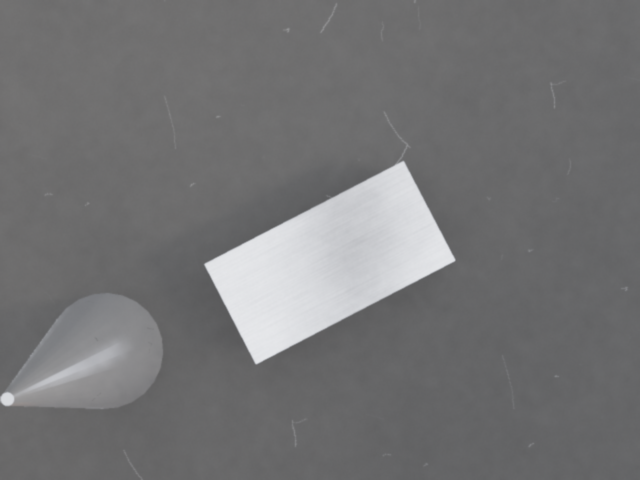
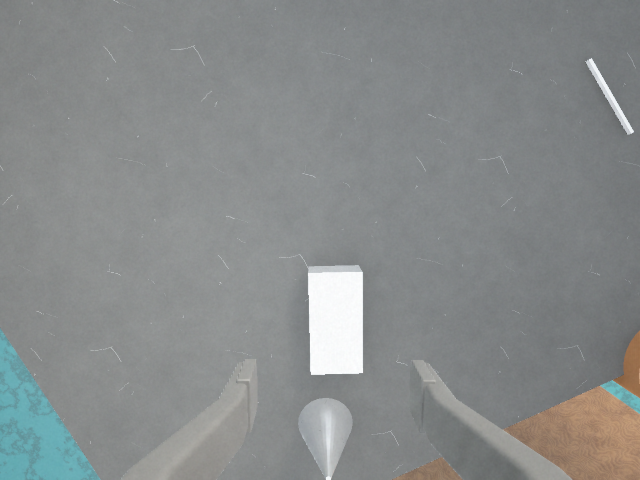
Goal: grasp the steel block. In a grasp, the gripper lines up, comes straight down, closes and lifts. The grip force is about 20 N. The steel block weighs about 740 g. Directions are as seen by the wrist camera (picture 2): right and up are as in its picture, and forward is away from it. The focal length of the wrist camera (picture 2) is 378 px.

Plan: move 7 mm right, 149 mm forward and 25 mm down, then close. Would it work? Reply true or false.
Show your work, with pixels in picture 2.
Open fingertips: (296, 344) and (375, 344)
Their height above the table: 29 mm
Way in: clear.
Between the pads: nothing. They close 4 mm short of it.
Answer: false

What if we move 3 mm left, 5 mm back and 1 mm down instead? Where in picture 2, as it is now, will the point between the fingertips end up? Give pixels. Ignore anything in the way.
(327, 390)

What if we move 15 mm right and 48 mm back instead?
(388, 443)

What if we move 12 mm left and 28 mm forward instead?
(307, 362)

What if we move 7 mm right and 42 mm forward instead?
(343, 353)
